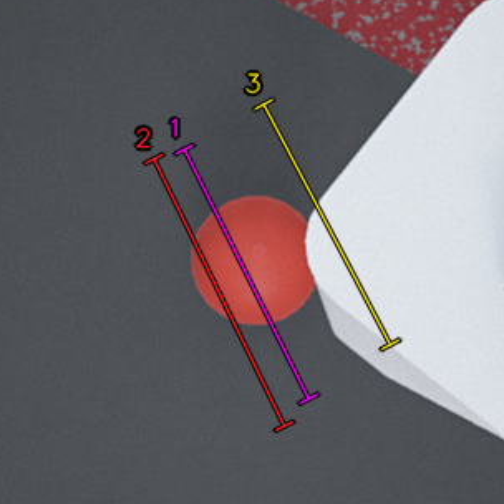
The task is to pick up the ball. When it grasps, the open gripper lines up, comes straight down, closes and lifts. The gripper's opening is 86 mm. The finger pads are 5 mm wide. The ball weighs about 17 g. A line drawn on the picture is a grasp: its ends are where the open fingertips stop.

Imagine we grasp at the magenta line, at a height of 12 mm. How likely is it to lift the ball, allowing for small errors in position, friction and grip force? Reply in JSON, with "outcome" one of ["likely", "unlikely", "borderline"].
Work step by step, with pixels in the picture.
Open fingertips: [184, 149] and [308, 398]
Way in: clear.
The fingers overlap it by 26 mm from their tips.
Width at the pads: 37 mm
Once gripped, the pads press on it about 10° from head-on.
Weight: about 17 g
Center of mass: [255, 260], 4 mm horizontally from the middle of where it's gripped
The pads can hold that.
Answer: {"outcome": "likely"}
